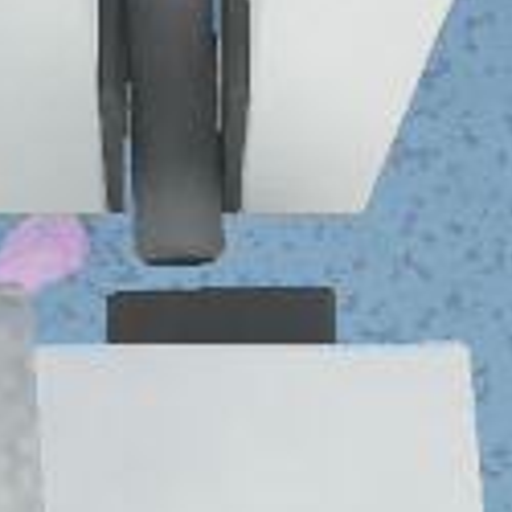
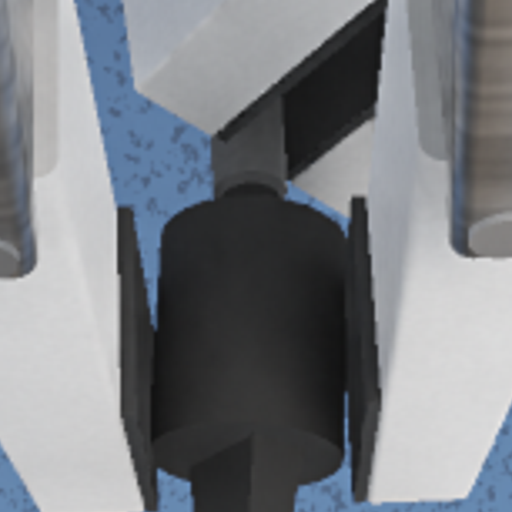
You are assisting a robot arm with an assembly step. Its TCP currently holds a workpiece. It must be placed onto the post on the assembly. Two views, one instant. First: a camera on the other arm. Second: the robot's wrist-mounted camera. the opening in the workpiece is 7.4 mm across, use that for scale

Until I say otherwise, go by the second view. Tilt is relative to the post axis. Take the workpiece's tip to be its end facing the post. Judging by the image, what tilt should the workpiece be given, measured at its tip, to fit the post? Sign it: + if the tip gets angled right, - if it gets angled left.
-5°
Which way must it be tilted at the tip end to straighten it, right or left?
left
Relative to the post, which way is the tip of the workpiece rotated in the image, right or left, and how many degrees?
Right, 5 degrees
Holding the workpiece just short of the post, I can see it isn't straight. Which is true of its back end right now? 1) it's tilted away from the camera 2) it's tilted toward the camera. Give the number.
1
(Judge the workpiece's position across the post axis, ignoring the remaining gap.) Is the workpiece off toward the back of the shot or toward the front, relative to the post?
Toward the back
